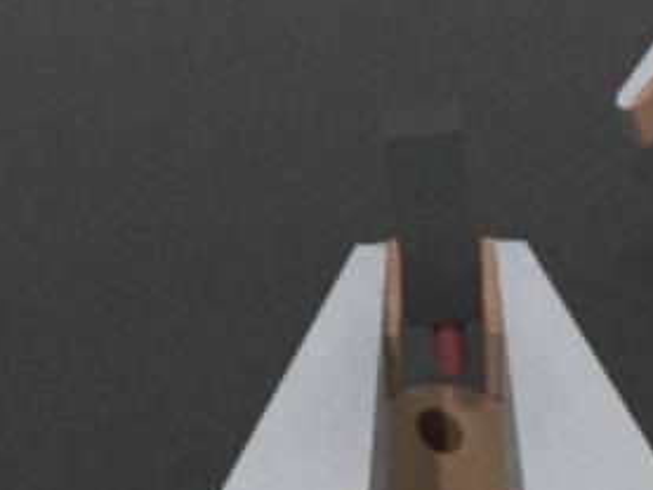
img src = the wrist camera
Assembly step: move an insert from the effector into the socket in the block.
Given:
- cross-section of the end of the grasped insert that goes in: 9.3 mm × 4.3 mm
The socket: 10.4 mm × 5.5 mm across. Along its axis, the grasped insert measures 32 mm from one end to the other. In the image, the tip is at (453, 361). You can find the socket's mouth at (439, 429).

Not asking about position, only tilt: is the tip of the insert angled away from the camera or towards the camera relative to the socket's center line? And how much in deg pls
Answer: Towards, 7°
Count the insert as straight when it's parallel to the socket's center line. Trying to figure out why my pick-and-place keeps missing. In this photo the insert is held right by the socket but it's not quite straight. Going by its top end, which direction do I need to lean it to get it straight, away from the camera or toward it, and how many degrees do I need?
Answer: Toward the camera, 7°
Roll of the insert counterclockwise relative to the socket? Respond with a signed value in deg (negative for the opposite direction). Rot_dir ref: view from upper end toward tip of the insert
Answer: -13
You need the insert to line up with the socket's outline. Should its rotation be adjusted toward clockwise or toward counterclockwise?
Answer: It should be adjusted toward counterclockwise.
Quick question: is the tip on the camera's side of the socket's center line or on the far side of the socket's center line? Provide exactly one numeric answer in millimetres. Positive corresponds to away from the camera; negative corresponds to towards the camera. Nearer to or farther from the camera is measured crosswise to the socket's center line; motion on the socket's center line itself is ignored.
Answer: 0.2
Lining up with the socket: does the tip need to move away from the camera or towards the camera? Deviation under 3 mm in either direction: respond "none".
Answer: none
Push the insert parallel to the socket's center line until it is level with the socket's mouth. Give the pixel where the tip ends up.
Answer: (455, 427)
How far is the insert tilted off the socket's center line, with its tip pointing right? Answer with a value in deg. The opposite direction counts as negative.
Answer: 5
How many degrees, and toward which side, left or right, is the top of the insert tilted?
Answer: 5 degrees, left
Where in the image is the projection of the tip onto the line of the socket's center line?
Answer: (436, 363)
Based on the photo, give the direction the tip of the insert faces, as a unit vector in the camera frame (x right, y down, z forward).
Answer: [0.12, 0.92, 0.38]
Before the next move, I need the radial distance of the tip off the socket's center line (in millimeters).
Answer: 2.2 mm
